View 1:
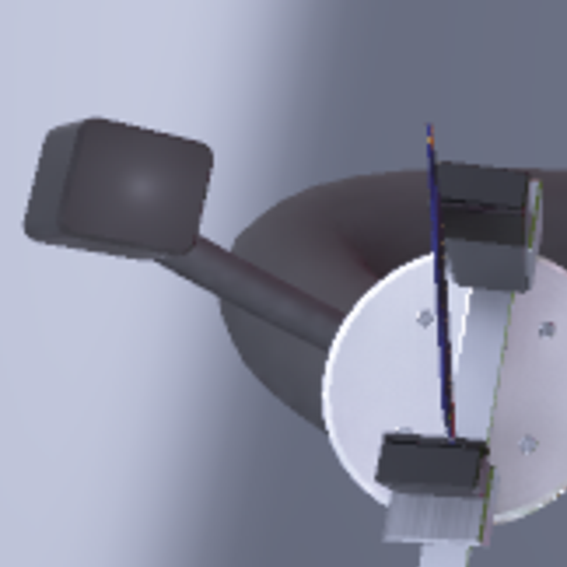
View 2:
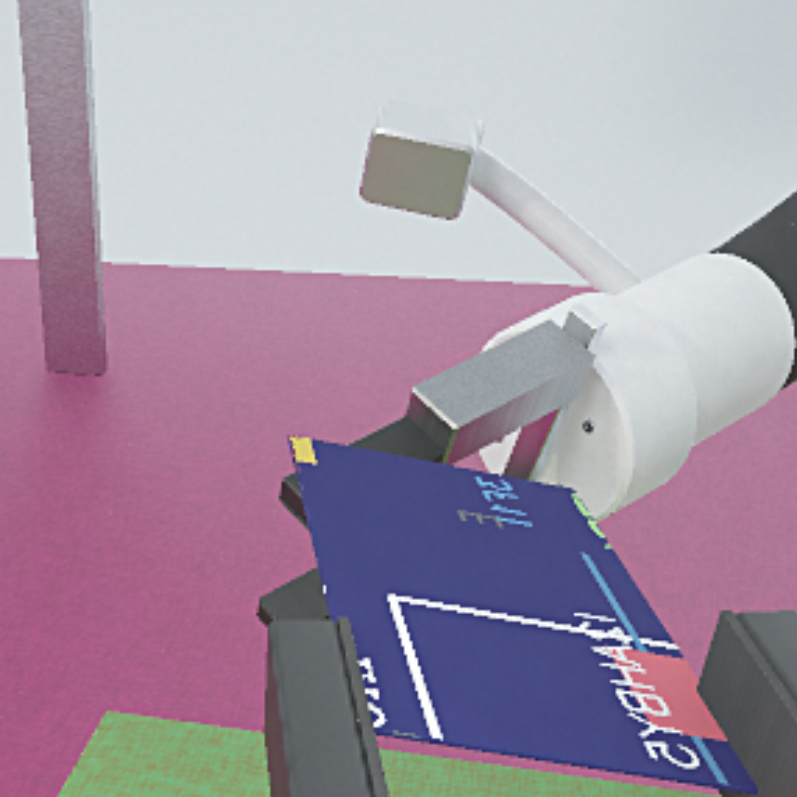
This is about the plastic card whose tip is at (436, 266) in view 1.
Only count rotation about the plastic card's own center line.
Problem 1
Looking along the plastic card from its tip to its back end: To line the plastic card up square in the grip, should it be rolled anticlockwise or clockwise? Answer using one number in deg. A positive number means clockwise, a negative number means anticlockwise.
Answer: 13
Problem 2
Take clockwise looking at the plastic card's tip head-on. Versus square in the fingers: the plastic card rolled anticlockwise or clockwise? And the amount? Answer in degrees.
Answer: Anticlockwise, 13 degrees
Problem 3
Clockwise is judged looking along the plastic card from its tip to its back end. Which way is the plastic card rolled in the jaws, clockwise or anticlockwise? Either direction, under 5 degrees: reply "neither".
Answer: Anticlockwise
